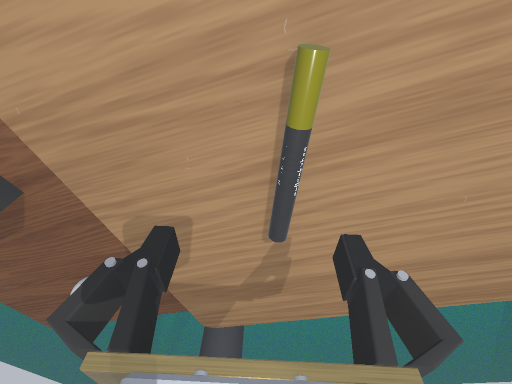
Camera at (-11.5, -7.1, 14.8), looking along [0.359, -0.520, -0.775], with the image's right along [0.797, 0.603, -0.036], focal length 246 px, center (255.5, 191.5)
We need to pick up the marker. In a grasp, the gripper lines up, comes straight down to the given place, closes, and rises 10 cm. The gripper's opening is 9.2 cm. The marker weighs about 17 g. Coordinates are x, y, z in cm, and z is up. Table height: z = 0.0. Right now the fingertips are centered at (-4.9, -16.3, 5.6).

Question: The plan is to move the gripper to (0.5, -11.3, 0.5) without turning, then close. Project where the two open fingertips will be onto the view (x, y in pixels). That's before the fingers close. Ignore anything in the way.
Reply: (297, 180) and (426, 185)

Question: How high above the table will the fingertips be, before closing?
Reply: 0.5 cm

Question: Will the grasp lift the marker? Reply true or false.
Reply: false
